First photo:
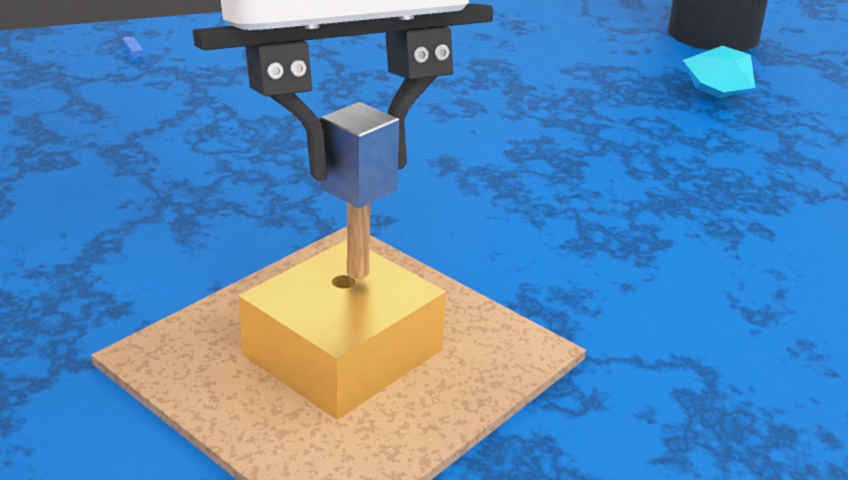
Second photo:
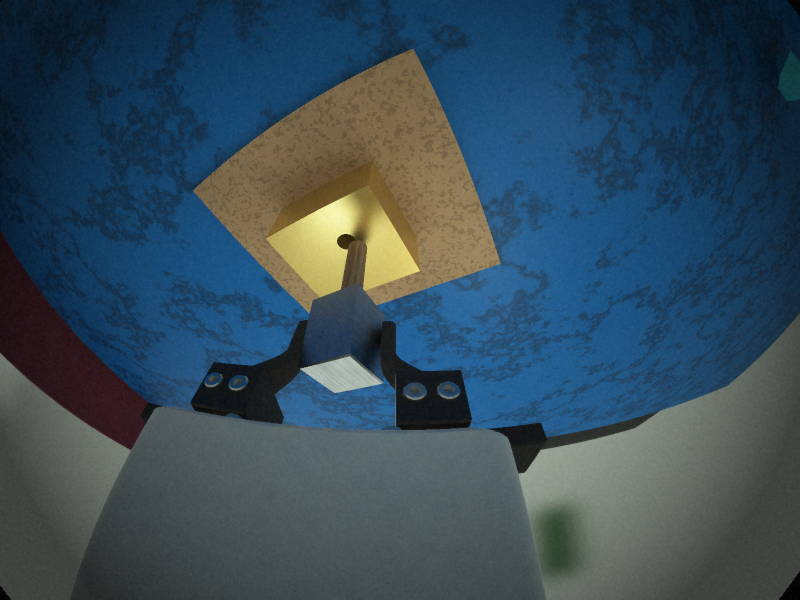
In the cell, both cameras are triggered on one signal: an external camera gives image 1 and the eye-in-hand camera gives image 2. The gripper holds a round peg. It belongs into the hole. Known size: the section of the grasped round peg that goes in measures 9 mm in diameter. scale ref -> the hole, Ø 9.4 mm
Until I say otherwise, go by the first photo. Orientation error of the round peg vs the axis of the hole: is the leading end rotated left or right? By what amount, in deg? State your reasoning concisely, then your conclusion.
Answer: Leading end at [358, 274]
50 mm back along its center line: [358, 162]
If it were straight, that would be at [358, 162]
The difference has a component of 0.0 px right
At about 2.71 px/mm, that's 0.0 / 2.71 = 0.0 mm
Its tail end leans asin(0.0 / 50) = 0° that way
Final answer: 0 degrees

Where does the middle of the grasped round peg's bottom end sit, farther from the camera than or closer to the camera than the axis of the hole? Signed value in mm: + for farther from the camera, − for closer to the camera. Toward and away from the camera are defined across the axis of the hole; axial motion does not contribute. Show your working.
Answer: The first photo: leading end at [358, 274], hole at [343, 281]
The second photo: leading end at [358, 246], hole at [346, 241]
Let g be the gap along the axis, d the offset away from the first photo's camera, and s the offset to the right in the first photo
s ≈ 5.8 mm
In the first photo it looks 3.0 mm out along the axis: 0.82 g + 0.57 d = 3.0
In the second photo it looks 1.2 mm out along the axis: 0.61 g - 0.79 d + 0.05 s = 1.2
Solving: g = 2.9 mm, d = 1.1 mm
Final answer: 1.1

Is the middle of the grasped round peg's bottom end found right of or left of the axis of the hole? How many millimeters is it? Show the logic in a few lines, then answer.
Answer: Leading end at [358, 274], hole at [343, 281]
Gap along the axis ≈ 2.9 mm
Pushed straight in, it lands at [357, 280]
Its miss has a component of 14.5 px right
Scale that way ≈ 2.52 px/mm
Offset = 14.5 / 2.52 = 5.8 mm
Final answer: 5.8 mm right

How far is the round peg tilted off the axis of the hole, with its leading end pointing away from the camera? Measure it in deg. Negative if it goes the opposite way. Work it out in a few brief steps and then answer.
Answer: If it were straight, the round peg would be seen about 56° from end-on
It's seen about 56° from end-on
Its tail end leans 56 - 56 = 0°
Final answer: 0
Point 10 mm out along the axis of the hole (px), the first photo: [343, 260]
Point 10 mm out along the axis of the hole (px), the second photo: [343, 255]
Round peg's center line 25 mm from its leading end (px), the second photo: [352, 283]
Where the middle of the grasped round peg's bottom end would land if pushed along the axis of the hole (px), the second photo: [358, 243]
